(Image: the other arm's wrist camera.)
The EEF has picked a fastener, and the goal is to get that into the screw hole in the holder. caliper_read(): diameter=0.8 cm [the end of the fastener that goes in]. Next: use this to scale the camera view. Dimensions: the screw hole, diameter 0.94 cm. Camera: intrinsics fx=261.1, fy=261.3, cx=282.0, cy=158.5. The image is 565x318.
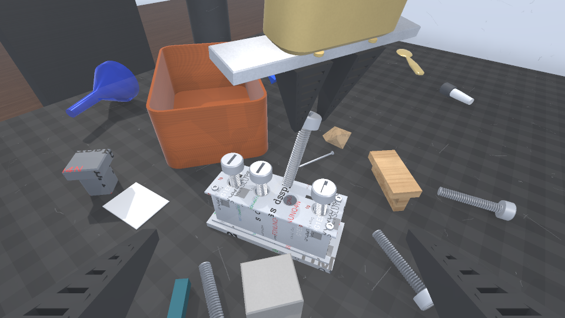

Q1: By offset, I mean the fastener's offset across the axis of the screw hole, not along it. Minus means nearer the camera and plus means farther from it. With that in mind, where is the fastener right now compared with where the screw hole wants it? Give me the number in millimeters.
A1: +12.6 mm
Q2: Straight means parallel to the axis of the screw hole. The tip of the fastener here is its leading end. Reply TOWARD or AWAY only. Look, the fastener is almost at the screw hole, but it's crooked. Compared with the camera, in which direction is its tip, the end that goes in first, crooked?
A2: TOWARD
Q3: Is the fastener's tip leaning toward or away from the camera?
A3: It's leaning toward the camera.
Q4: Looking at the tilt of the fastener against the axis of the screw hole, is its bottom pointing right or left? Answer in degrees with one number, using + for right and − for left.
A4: -14
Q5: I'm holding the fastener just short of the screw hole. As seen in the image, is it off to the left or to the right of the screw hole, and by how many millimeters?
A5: To the left, 2.6 mm
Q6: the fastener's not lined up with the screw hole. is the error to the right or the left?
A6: to the left
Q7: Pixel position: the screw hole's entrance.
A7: [290, 199]
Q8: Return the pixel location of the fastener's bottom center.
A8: [287, 183]
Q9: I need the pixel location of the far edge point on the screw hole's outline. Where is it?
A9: [290, 193]
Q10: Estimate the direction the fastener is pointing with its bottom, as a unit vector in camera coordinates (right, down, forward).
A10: [-0.26, 0.85, 0.46]
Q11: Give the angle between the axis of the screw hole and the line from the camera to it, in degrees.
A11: 40
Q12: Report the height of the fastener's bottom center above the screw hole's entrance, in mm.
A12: 1.5
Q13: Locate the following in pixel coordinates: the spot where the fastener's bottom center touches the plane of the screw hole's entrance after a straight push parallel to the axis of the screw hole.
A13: [287, 185]
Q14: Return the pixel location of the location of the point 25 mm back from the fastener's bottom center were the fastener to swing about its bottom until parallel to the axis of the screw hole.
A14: [288, 157]
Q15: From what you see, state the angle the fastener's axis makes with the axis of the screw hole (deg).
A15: 19
